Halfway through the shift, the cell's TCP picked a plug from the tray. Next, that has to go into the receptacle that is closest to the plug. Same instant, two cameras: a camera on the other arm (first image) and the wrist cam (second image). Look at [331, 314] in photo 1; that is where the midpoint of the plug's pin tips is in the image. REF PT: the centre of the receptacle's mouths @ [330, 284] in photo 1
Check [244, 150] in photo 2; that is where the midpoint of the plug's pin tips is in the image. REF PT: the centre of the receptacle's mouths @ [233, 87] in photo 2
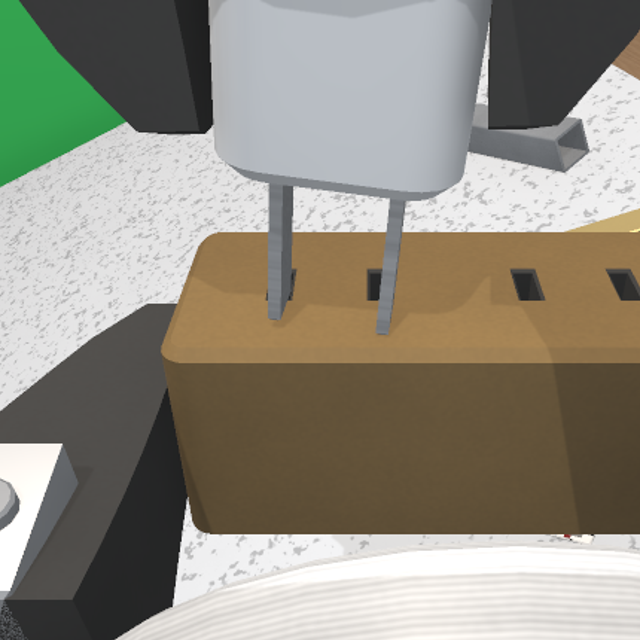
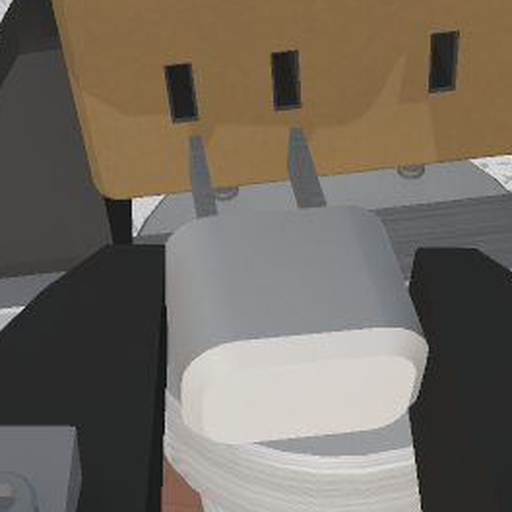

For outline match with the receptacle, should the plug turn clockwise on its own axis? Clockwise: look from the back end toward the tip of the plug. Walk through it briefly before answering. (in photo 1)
Across its tip, its midline runs from [273, 306] to [390, 322]
Matched to the receptacle, that would run from [272, 309] to [390, 318]
So it's rolled about 7° clockwise
Final answer: no
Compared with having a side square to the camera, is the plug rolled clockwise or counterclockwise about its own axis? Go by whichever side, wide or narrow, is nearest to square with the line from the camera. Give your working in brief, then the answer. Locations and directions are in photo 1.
Across its tip, its midline runs from [273, 306] to [390, 322]
Square to the camera, that would run from [272, 310] to [390, 318]
So it's rolled about 7° clockwise
Final answer: clockwise
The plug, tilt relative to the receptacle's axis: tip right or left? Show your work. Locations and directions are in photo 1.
Tip at [331, 314]
30 mm back along its center line: [348, 58]
If it were straight, that would be at [323, 53]
The difference has a component of 24.5 px right
At about 10.29 px/mm, that's 24.5 / 10.29 = 2.4 mm
Its back end leans asin(2.4 / 30) = 5° that way, so its tip points left
Final answer: left
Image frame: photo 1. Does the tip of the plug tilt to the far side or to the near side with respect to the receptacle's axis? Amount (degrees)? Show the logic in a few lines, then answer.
If it were straight, the plug would be seen about 58° from end-on
It's seen about 55° from end-on
Its back end leans 58 - 55 = 3° to the near side, so its tip points to the far side
Final answer: far side, 3 deg
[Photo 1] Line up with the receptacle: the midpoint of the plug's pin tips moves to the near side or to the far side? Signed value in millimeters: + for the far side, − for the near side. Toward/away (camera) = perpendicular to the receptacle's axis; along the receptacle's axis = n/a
8.7
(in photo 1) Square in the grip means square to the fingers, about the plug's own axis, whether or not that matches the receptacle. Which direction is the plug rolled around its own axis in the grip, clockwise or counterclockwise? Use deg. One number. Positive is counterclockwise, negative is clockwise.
0
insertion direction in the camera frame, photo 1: [0.00, 0.81, 0.59]
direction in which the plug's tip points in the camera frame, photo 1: [-0.08, 0.77, 0.63]
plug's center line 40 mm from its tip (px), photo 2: [306, 393]
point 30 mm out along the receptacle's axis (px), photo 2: [253, 250]
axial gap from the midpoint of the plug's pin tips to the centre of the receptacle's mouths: 0.8 mm
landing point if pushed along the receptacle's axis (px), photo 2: [243, 146]
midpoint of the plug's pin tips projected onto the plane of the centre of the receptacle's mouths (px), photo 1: [332, 320]
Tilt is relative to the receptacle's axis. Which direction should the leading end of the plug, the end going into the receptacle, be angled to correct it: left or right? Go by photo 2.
right
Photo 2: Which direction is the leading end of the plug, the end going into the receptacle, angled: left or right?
left
